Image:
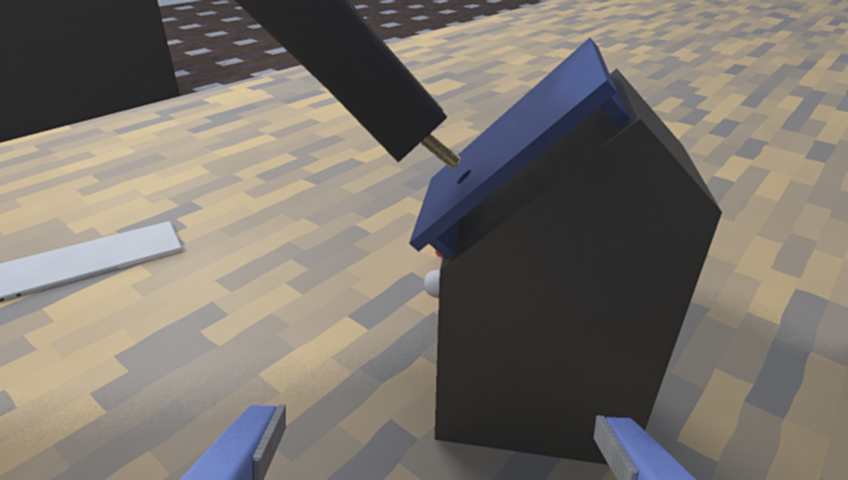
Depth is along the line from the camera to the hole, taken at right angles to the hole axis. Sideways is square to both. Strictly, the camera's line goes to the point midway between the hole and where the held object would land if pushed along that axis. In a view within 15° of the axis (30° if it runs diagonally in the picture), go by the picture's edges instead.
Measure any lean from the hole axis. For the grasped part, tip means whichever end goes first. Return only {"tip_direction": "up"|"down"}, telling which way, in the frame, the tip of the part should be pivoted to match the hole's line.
{"tip_direction": "down"}
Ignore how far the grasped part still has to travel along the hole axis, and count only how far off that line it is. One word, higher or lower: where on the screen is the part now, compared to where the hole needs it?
higher
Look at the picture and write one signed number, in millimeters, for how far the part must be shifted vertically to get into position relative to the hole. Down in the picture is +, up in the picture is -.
+1 mm
